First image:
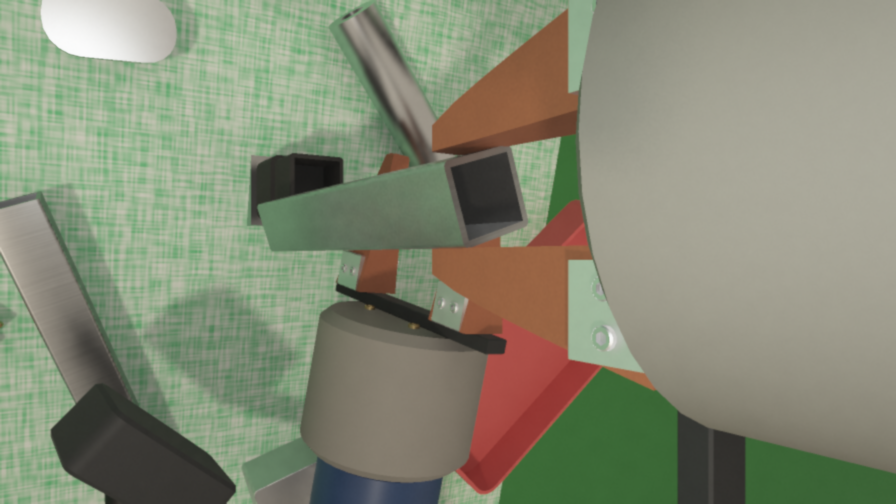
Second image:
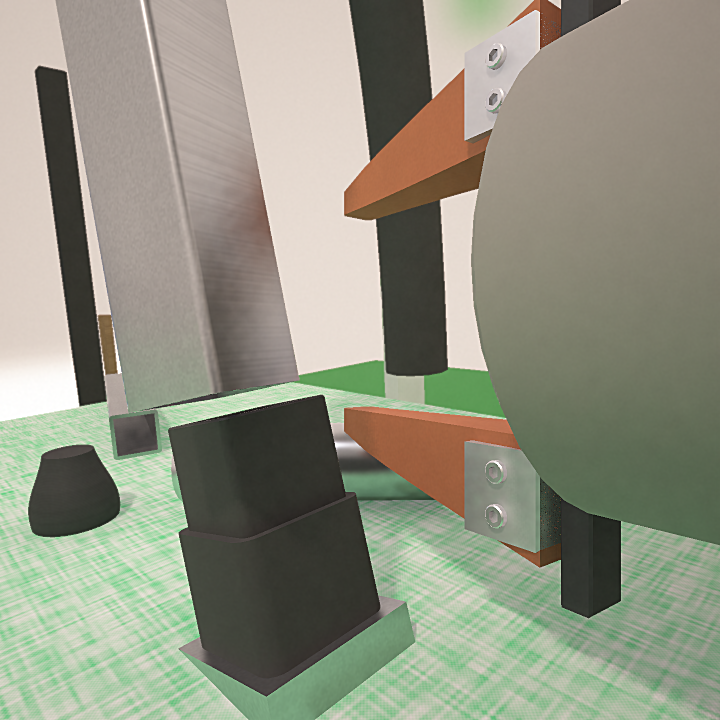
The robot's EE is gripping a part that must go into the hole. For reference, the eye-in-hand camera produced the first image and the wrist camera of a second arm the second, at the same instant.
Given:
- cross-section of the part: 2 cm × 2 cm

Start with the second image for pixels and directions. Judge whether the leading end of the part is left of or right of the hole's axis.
left
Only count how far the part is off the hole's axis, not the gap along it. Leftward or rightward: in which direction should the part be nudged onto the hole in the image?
Rightward
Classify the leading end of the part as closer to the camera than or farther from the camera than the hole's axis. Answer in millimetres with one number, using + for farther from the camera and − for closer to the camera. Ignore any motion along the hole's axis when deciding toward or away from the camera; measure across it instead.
-22.3
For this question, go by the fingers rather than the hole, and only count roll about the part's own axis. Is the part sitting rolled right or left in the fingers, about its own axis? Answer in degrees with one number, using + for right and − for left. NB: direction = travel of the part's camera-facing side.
17
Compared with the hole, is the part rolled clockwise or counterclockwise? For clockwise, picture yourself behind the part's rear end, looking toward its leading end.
counterclockwise
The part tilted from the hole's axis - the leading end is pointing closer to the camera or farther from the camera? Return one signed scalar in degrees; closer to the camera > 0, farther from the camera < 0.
1
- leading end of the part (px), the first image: (287, 222)
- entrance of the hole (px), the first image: (317, 183)
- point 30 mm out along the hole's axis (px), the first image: (345, 175)
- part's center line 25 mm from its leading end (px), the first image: (309, 219)
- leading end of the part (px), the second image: (217, 396)
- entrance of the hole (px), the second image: (245, 411)
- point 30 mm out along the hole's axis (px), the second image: (215, 267)
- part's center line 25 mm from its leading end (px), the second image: (189, 245)
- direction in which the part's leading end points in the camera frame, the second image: [0.20, 0.98, -0.05]
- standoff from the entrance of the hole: 3.8 mm
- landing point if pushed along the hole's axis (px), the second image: (222, 418)
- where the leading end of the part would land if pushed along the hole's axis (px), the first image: (284, 222)
